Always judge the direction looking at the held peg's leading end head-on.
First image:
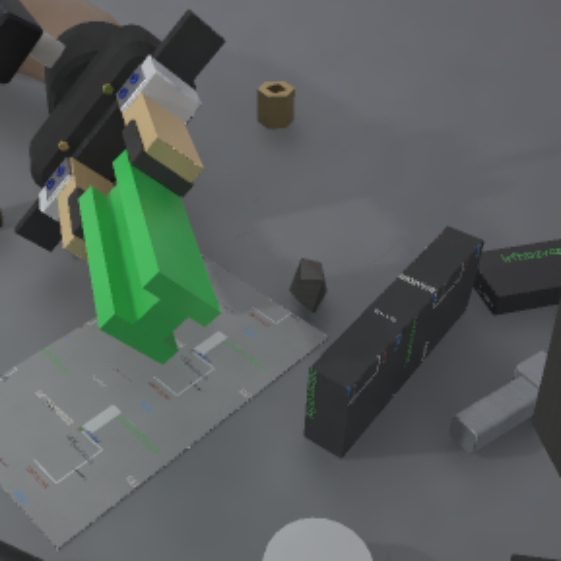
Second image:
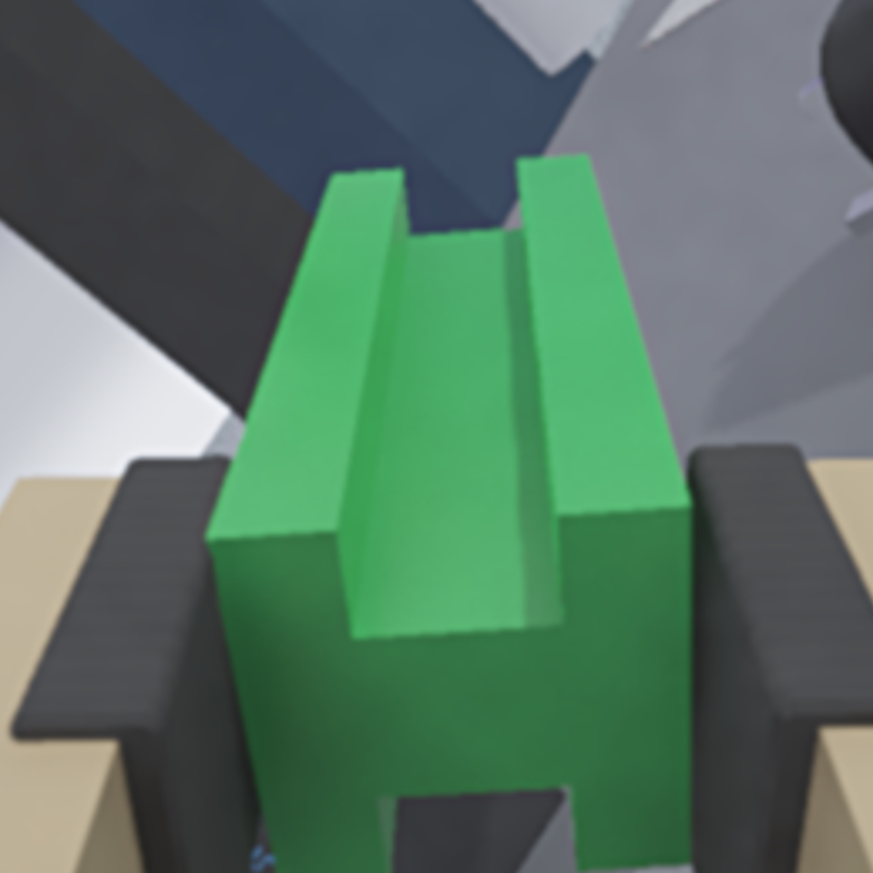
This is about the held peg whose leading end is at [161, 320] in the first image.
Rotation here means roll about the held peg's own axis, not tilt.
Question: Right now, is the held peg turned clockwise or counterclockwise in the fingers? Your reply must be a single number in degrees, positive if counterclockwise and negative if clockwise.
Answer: -3.8
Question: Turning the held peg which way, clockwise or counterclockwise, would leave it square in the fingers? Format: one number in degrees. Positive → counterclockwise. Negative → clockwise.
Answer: 3.8
